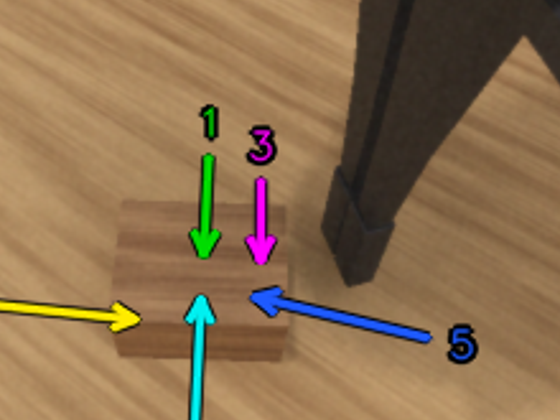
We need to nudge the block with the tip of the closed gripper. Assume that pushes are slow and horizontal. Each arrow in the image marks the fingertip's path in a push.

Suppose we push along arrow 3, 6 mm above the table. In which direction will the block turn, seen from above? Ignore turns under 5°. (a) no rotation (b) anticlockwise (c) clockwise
c
